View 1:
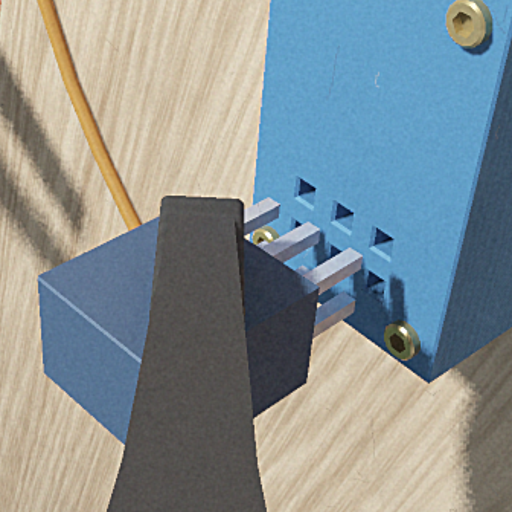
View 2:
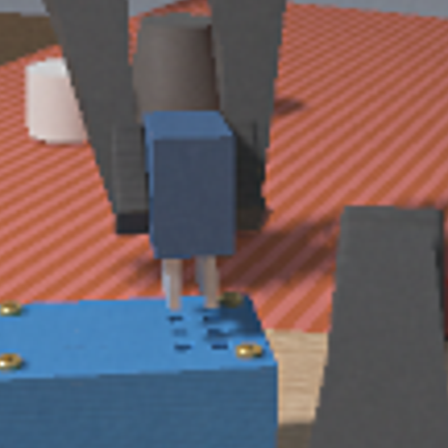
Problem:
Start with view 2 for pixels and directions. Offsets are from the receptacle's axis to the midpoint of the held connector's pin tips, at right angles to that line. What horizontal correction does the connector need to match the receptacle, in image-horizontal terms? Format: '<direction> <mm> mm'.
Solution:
right 2.4 mm
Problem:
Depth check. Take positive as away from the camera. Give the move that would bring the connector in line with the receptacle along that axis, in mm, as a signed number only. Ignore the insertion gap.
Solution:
-1.6
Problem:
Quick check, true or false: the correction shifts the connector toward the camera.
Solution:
True
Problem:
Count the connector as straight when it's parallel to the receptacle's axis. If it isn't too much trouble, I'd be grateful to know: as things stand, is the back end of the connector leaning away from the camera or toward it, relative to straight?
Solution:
Away
